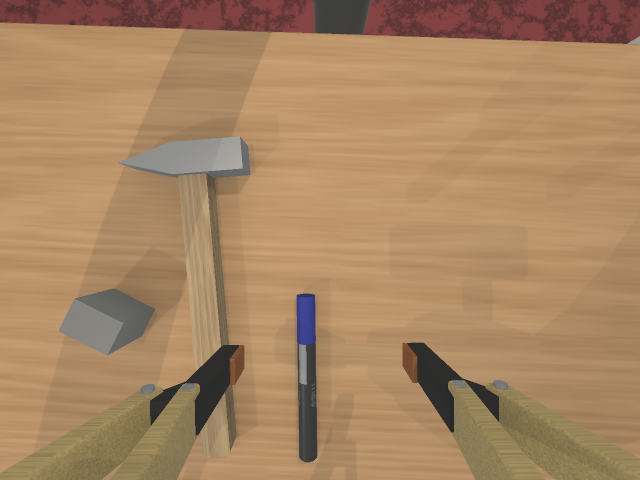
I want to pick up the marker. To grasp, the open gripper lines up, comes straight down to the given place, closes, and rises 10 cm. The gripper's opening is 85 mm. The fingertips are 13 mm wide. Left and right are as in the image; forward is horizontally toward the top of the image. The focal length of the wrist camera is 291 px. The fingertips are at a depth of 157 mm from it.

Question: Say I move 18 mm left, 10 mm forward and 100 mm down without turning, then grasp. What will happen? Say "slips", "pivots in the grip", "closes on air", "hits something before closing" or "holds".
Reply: holds
